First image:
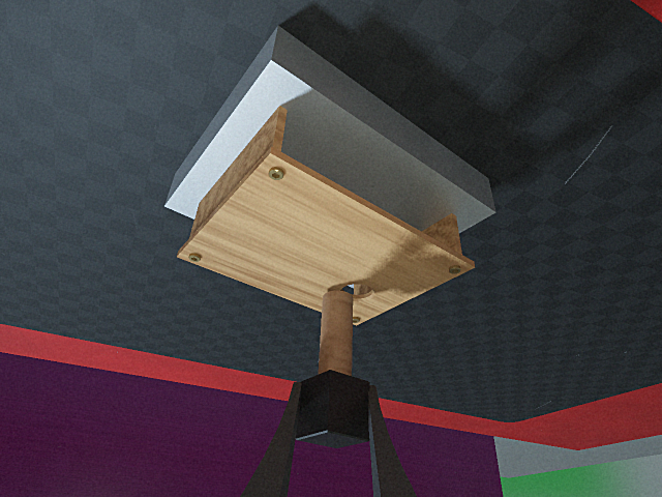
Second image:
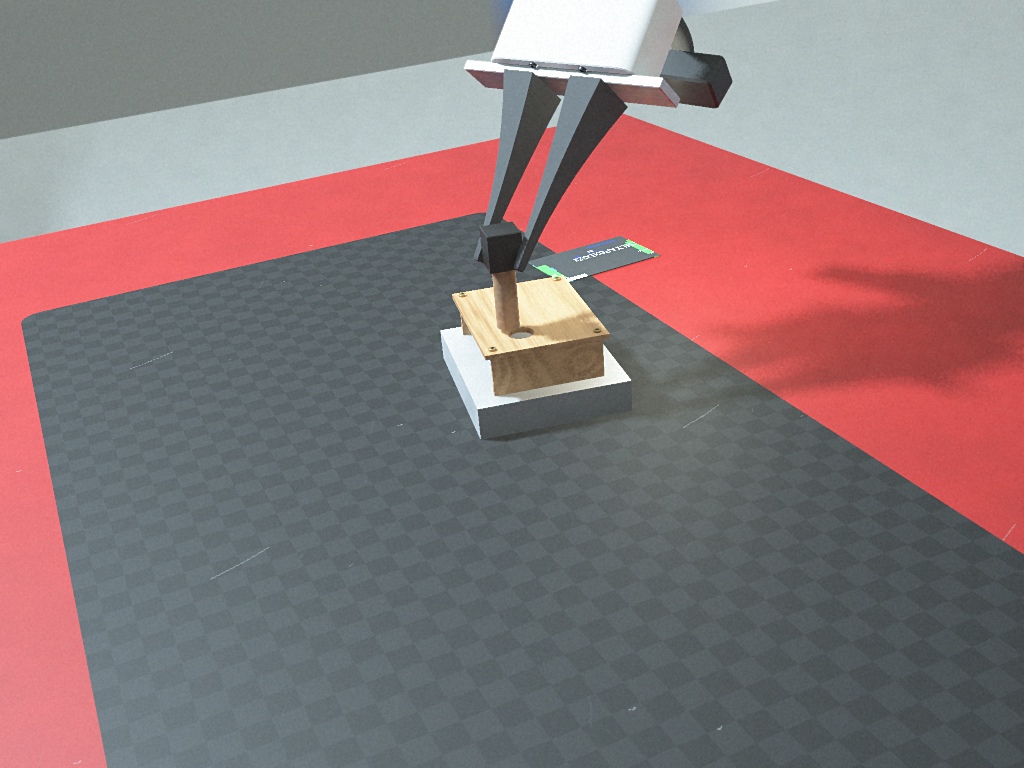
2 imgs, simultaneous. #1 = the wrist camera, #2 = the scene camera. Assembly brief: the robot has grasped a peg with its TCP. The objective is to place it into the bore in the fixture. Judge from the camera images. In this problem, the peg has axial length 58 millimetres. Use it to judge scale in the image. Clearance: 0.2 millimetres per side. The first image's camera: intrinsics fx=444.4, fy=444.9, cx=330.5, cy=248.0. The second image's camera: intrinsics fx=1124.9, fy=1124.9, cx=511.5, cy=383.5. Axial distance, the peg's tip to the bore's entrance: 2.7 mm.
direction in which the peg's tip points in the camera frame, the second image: [0.08, 0.89, 0.46]
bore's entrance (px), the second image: (520, 333)
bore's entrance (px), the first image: (357, 293)
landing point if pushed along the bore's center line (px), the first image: (338, 292)
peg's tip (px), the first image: (337, 298)

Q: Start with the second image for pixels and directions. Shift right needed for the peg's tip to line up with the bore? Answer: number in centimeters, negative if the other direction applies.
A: 0.66

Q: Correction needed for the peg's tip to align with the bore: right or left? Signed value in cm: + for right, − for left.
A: 0.66
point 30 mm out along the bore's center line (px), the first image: (356, 359)
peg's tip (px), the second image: (508, 325)
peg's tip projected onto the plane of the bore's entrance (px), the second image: (508, 330)
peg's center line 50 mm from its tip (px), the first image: (333, 417)
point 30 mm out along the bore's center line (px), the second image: (516, 284)

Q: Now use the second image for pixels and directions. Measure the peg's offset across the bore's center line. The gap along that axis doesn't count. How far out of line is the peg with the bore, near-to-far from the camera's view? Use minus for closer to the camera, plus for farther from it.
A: +5.4 mm

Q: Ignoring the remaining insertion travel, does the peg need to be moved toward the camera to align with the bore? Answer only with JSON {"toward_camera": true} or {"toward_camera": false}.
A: {"toward_camera": true}
